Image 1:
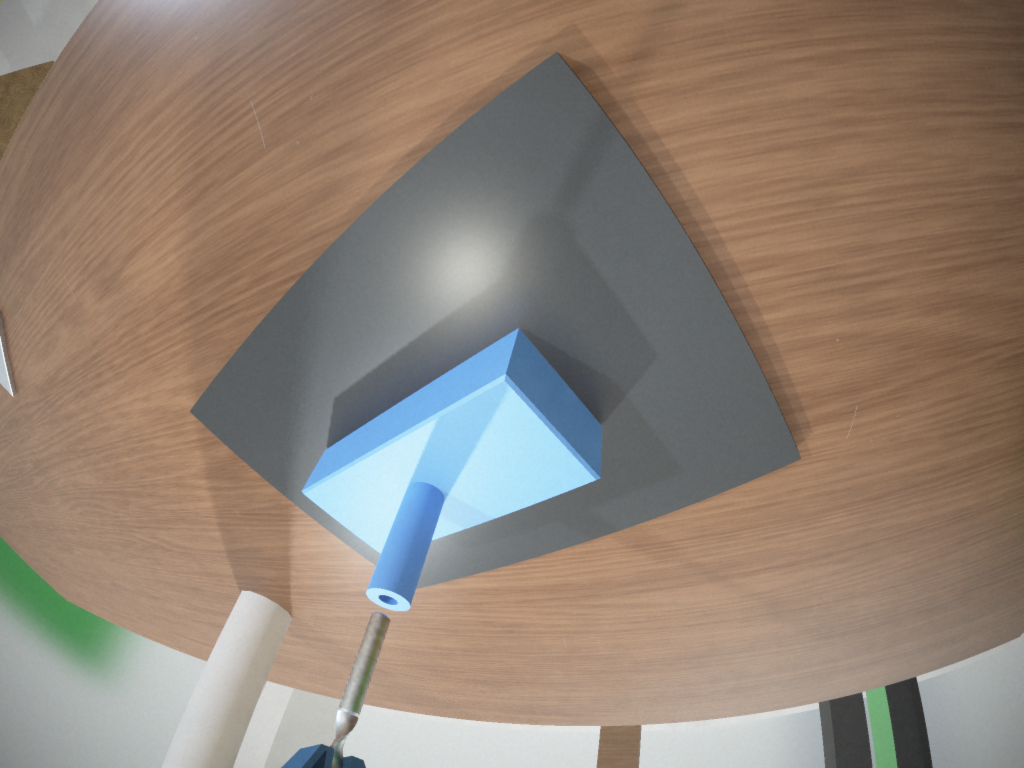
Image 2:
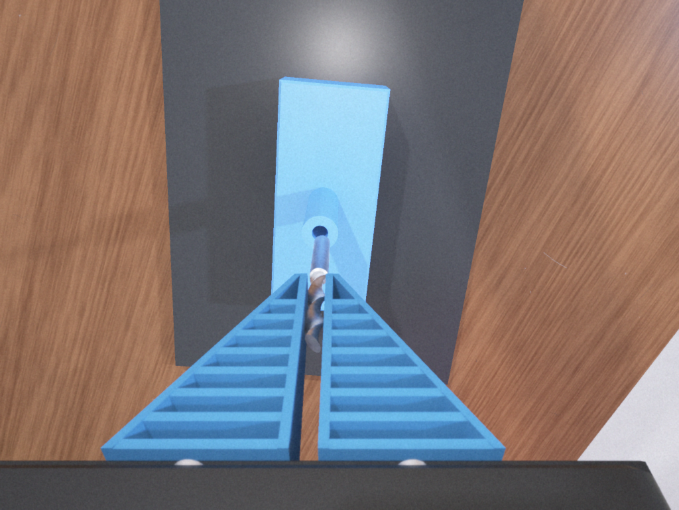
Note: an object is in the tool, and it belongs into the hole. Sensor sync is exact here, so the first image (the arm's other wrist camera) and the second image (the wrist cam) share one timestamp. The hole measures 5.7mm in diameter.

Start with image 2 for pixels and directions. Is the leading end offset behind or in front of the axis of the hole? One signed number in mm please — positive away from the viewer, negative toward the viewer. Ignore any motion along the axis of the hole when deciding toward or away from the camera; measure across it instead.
1.1

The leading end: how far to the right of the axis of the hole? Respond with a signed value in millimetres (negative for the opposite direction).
1.0

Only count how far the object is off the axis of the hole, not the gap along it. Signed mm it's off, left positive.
-1.0 mm

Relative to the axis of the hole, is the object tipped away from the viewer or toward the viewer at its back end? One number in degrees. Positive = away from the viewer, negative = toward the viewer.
0

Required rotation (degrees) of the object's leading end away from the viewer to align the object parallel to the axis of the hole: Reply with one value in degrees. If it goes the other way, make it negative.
0

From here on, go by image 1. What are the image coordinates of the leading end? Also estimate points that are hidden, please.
[381, 616]

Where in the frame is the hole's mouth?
[388, 600]

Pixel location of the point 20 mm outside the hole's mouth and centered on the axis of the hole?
[365, 664]

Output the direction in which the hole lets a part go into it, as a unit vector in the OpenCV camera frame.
[0.16, -0.60, 0.78]

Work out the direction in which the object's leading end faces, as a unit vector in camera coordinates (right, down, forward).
[0.16, -0.60, 0.78]

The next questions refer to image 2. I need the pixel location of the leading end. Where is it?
[322, 242]

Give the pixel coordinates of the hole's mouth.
[320, 233]

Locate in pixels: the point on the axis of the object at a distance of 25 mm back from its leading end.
[319, 272]

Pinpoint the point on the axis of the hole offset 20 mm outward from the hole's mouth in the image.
[317, 254]

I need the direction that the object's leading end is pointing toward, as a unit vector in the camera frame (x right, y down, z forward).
[0.00, -0.38, 0.93]

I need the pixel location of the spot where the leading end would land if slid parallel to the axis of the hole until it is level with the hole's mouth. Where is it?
[322, 236]

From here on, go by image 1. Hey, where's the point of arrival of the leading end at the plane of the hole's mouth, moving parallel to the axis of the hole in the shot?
[387, 597]
